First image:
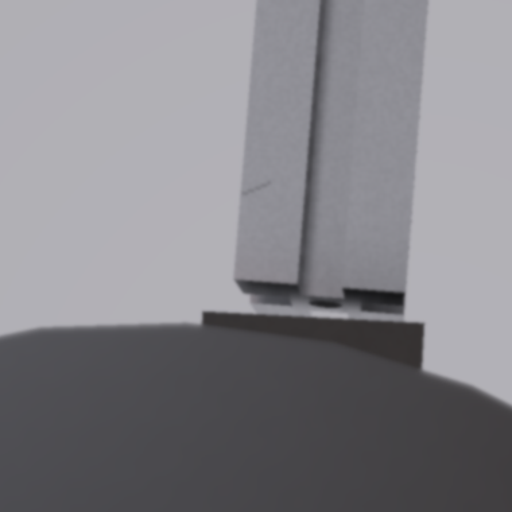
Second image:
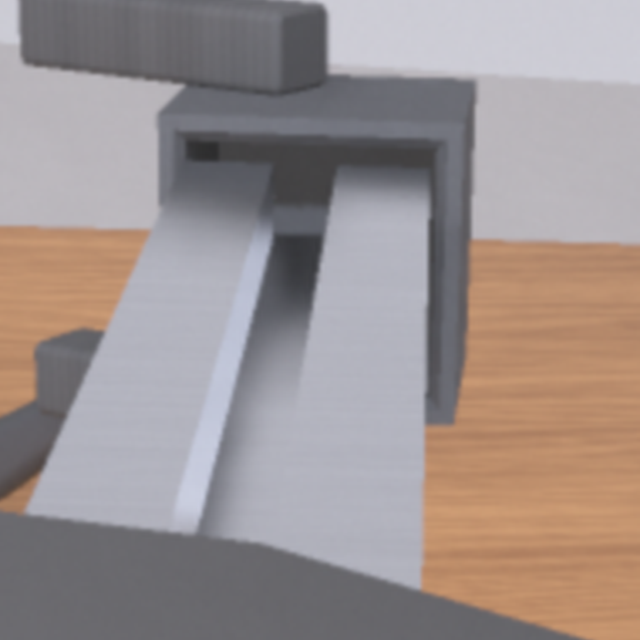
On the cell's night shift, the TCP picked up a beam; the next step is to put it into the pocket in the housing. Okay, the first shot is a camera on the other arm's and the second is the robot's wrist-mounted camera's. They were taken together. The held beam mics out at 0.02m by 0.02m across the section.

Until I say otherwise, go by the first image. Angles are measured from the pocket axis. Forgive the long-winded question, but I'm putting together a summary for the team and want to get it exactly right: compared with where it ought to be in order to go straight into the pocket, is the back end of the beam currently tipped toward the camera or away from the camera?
Away
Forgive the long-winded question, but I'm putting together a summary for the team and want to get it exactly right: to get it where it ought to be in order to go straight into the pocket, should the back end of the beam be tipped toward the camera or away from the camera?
Toward
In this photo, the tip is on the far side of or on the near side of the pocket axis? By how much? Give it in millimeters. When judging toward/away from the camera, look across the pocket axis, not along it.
0.0 mm
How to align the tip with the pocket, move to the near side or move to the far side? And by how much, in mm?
0.0 mm
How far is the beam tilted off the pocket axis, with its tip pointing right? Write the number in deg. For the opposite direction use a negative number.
-1.7
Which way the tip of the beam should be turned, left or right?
It should be turned to the right.
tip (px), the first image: [325, 304]
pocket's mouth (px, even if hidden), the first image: [321, 331]
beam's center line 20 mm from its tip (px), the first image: [337, 148]
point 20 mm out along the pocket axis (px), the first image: [329, 172]
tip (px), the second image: [304, 287]
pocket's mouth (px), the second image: [309, 273]
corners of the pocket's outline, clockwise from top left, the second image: [184, 142], [436, 150], [429, 400], [188, 390]
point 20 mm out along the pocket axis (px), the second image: [281, 333]
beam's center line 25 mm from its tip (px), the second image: [287, 375]
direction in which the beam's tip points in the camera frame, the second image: [0.03, -0.48, 0.88]
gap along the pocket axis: 3.4 mm
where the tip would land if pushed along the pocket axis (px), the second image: [308, 278]
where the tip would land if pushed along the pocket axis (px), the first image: [324, 331]
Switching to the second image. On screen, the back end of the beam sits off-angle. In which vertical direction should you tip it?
Up
